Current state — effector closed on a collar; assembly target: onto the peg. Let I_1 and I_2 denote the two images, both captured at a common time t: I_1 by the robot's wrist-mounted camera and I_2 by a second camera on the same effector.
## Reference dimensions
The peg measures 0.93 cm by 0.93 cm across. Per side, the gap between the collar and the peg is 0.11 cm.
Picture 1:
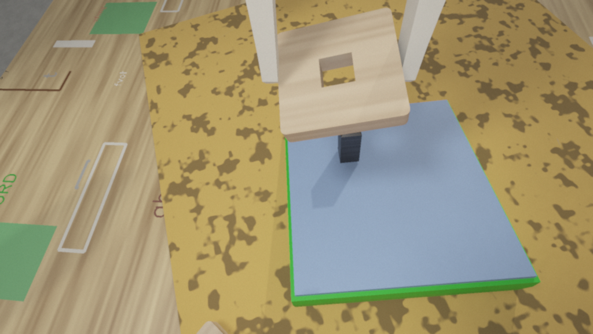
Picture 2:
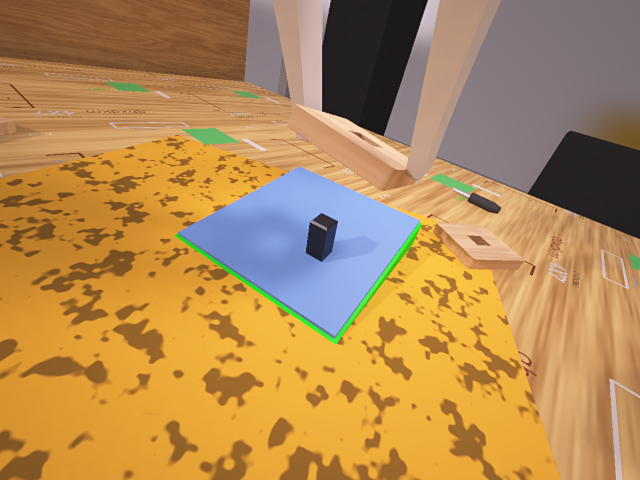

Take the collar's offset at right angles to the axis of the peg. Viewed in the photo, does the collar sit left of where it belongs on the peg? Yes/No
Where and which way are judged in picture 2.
No
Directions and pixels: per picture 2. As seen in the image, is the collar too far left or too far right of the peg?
Too far right
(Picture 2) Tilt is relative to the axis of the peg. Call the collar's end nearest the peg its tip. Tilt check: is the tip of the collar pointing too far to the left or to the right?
left
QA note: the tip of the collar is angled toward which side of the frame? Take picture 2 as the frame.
Left
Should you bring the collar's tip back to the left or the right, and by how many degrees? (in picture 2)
The right, 18°
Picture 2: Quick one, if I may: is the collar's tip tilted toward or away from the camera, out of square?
Toward
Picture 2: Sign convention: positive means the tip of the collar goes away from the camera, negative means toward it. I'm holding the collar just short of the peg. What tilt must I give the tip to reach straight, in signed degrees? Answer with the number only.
13
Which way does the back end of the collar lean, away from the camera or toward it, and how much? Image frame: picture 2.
Away from the camera, 13 degrees.
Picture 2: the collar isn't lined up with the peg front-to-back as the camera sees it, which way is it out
back, away from the camera
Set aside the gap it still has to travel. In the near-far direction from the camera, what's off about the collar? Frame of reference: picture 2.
It's too far from the camera.
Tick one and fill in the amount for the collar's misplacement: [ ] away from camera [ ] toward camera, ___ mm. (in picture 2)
Away from camera, 2 mm
